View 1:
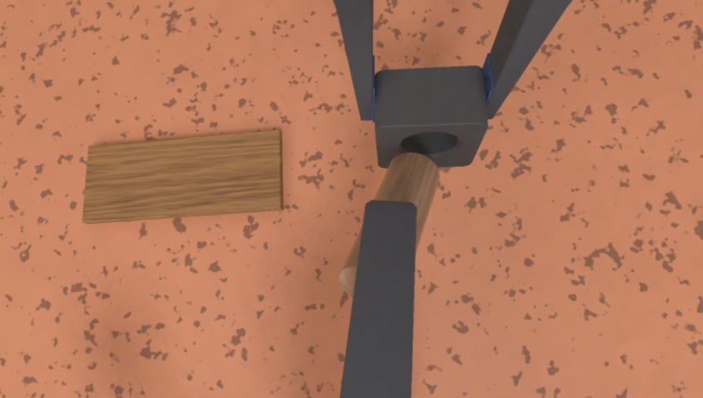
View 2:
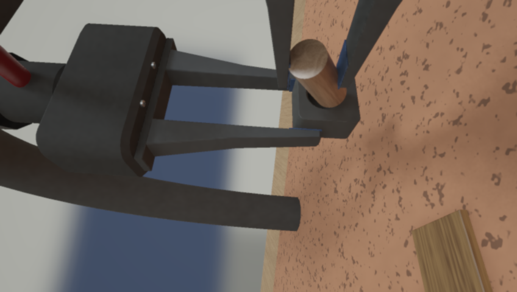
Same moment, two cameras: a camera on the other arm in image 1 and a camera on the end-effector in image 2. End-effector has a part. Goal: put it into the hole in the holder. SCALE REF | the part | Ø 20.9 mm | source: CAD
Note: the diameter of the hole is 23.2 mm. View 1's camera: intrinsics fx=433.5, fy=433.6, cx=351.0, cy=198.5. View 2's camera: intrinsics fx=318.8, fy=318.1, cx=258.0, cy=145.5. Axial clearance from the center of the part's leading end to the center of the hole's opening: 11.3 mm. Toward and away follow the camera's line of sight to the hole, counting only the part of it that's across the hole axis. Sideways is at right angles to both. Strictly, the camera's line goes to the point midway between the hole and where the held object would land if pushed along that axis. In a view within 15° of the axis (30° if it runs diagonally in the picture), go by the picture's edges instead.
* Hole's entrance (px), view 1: [429, 146]
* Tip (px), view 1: [414, 173]
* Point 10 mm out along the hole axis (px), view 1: [430, 168]
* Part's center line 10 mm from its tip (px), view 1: [407, 189]
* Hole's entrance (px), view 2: [324, 94]
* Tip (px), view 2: [330, 92]
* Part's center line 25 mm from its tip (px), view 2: [321, 80]
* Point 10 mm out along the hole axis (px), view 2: [327, 85]
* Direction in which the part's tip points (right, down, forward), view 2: [0.41, 0.14, 0.90]
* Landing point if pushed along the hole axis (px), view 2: [326, 102]
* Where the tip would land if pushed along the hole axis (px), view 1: [413, 147]
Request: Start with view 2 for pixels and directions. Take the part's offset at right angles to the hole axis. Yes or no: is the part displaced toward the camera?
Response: Yes
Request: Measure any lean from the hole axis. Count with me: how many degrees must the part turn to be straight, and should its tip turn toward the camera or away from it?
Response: 28 degrees, toward the camera.
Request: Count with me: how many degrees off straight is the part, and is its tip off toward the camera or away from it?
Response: 28 degrees, away from the camera.
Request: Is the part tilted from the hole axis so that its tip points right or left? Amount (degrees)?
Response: 18° right
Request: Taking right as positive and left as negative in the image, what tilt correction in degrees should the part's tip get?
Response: -18°
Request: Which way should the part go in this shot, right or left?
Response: It should go left.
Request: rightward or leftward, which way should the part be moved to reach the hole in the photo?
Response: leftward
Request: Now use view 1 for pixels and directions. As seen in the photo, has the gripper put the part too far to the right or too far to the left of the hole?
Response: It has put it too far to the left.
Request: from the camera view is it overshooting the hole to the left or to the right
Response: to the left
